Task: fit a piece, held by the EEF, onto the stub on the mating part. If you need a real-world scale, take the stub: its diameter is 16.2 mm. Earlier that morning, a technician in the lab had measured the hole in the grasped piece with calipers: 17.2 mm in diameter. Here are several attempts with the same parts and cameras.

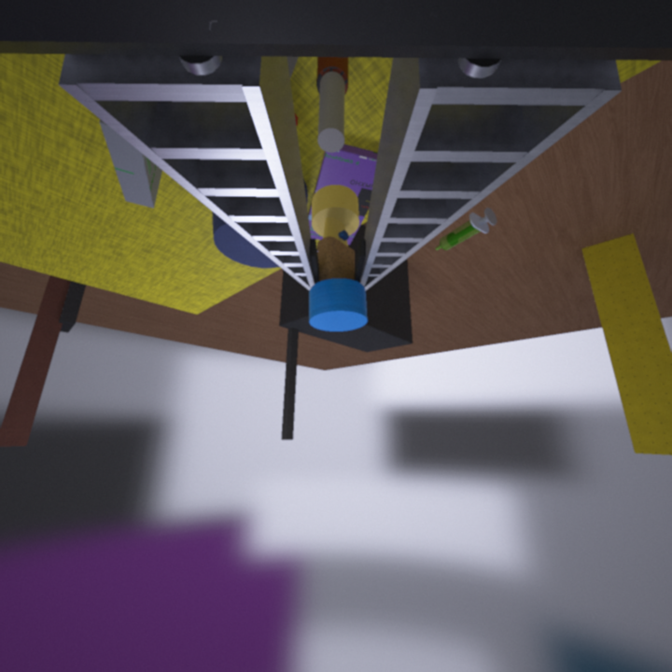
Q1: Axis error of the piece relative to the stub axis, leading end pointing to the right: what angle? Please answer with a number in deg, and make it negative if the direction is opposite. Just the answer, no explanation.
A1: -2
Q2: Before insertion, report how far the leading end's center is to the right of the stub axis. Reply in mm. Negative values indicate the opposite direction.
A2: 2.9
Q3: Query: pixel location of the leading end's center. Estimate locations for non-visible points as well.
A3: [334, 202]
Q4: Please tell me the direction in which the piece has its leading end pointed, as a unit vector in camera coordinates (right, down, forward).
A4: [-0.02, -0.95, 0.31]

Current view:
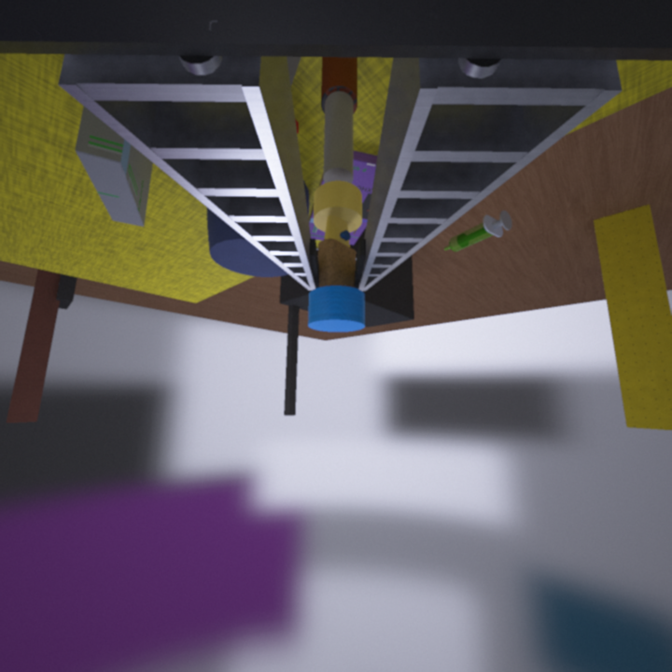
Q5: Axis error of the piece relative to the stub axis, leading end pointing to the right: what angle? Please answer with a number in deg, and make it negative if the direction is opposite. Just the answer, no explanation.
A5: 0
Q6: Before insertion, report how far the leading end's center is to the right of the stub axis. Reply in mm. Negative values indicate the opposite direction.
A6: 0.0
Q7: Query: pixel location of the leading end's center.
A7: [338, 196]
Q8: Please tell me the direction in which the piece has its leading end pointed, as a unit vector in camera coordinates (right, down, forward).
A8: [0.01, -0.98, 0.18]

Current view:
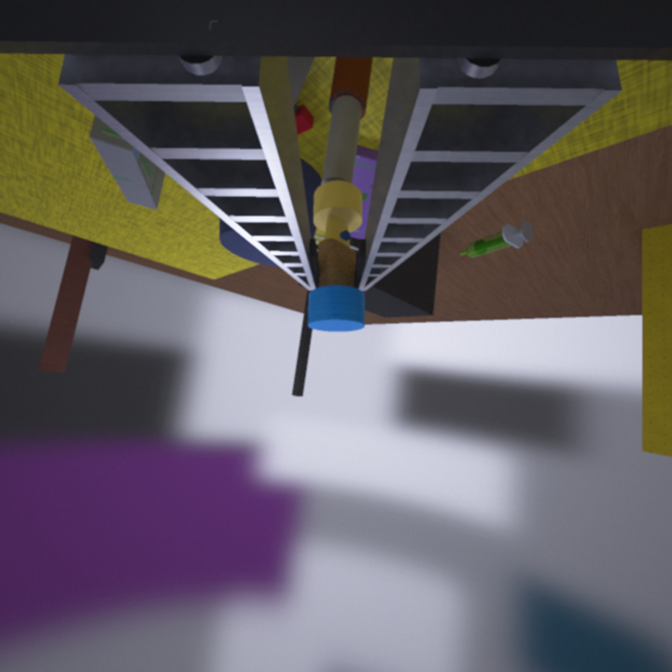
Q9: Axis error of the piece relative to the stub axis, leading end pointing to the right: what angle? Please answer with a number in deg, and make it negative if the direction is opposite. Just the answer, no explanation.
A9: -6
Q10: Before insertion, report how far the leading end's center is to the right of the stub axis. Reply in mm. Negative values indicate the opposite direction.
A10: 1.7
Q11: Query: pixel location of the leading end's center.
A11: [338, 196]
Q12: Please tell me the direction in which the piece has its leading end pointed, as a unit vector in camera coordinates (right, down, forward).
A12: [0.01, -0.98, 0.18]

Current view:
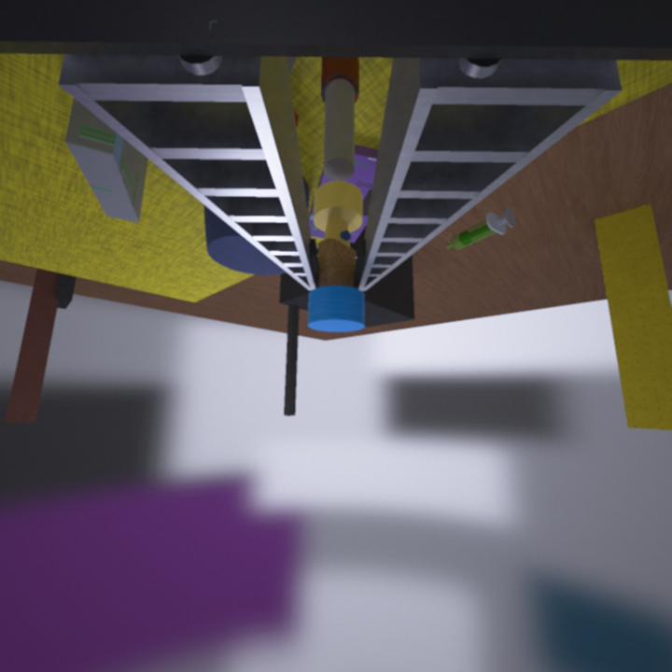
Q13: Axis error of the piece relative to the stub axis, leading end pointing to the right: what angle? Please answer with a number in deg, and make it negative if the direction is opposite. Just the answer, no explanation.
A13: 0
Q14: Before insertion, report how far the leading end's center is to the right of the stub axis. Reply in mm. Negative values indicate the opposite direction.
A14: -0.2
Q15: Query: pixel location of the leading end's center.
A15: [338, 196]
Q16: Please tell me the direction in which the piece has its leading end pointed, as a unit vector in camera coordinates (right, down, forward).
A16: [0.02, -0.98, 0.18]

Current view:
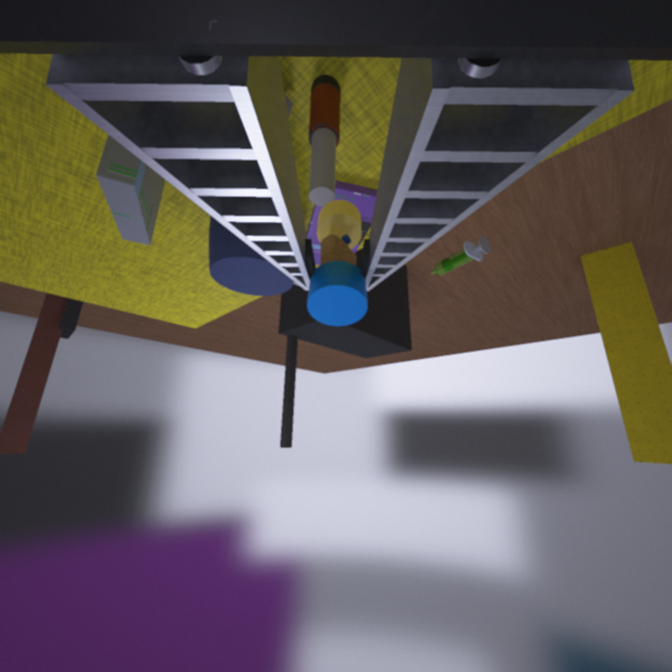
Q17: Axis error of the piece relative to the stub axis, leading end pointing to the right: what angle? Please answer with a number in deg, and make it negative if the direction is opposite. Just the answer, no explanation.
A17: 1
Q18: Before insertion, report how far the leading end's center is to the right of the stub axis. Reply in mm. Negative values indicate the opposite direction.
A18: 11.1
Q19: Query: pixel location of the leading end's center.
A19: [339, 219]
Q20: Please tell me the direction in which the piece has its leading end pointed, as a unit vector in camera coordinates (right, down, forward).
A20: [0.02, -0.80, 0.59]

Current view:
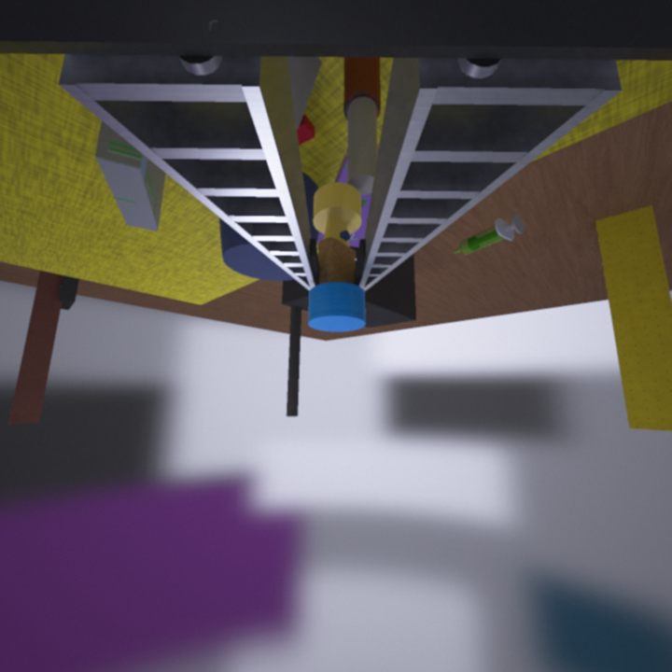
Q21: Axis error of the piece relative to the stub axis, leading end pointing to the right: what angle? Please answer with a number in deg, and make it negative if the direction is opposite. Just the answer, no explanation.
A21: -1
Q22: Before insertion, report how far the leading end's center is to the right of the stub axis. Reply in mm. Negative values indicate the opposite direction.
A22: -13.4
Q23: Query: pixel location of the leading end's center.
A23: [337, 199]
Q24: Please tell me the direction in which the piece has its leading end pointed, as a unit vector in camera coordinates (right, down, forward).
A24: [0.01, -0.97, 0.24]

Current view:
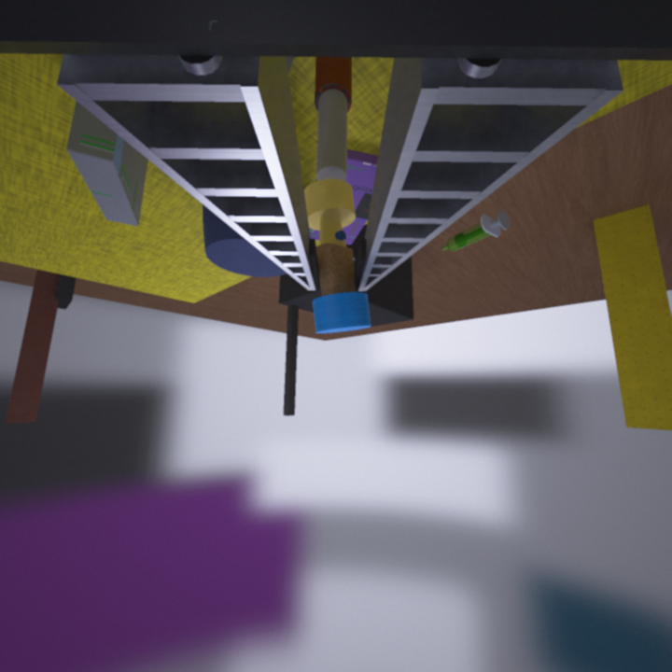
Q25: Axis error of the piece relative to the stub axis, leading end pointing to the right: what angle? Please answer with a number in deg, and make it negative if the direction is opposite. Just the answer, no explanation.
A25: -8
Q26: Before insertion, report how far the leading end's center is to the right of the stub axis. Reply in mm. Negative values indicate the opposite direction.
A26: -2.2
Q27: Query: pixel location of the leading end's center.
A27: [327, 192]
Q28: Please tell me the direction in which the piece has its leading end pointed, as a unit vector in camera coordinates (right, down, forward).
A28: [-0.12, -0.99, 0.05]

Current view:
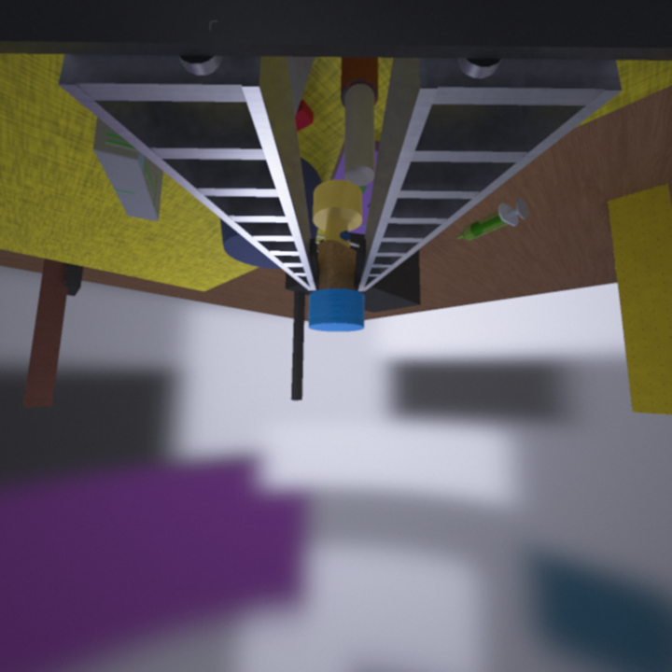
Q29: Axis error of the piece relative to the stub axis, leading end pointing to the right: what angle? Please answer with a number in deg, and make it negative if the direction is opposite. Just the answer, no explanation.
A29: 0
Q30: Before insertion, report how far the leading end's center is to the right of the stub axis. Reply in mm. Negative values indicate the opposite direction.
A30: -11.3
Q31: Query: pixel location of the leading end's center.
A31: [337, 195]
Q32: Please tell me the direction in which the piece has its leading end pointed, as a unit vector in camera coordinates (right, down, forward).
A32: [0.01, -0.99, 0.13]
